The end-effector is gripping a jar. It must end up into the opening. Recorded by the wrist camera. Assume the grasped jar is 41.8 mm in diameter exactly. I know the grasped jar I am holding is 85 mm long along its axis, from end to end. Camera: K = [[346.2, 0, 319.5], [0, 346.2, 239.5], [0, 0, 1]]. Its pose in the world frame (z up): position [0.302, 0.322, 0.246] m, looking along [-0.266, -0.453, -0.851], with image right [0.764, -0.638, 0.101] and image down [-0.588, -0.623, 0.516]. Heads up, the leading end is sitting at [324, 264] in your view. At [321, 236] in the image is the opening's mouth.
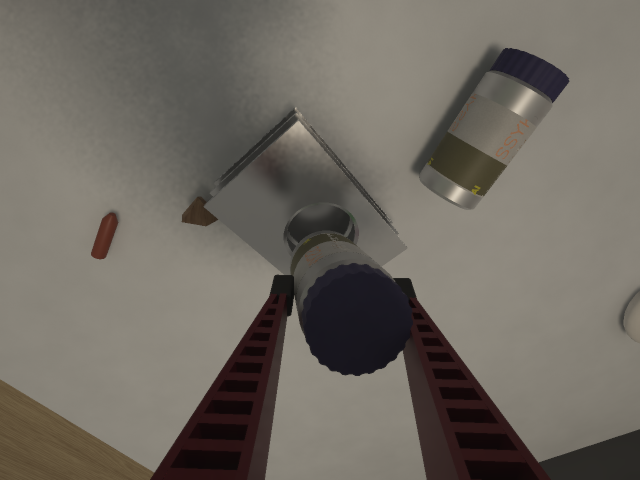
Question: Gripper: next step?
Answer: Swing the jar's back end 6° to the left and 20° away from the viewer, pivoting on its leading end. Shift the jar 1 mm to the right and 8 mm toward the viewer. Then guide it straight in.

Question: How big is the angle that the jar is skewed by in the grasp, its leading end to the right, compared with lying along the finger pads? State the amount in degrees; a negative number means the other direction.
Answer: -9

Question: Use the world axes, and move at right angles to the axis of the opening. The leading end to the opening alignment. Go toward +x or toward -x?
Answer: +x

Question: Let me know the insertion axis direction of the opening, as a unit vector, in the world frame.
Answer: [0.00, 0.00, -1.00]

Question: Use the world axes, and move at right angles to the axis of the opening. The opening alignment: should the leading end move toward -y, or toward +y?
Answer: +y

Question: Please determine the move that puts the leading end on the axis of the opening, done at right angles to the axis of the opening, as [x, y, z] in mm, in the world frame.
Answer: [5.4, 6.5, 0.0]

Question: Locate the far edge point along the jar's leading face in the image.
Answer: [331, 293]

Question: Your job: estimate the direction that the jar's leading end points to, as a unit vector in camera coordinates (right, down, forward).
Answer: [-0.13, -0.19, 0.97]

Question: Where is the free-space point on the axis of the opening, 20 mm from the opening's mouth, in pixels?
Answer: [325, 254]

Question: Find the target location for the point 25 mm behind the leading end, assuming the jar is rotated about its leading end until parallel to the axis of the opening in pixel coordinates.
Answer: [329, 291]

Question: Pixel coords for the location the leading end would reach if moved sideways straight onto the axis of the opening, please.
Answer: [324, 252]

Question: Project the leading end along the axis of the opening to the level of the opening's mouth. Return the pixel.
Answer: [321, 248]
